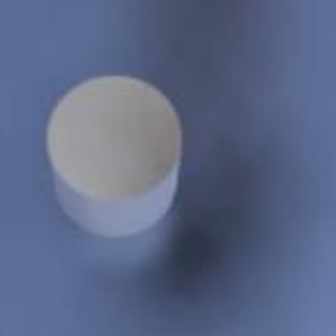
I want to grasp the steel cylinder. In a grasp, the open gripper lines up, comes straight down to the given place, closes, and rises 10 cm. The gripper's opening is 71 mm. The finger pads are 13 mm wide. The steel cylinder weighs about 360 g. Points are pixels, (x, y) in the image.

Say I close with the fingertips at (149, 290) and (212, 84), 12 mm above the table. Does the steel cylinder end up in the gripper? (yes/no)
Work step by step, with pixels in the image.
Way in: clear.
The fingers overlap it by 25 mm from their tips.
They only catch its edge, so the first finger pushes it aside.
Answer: no
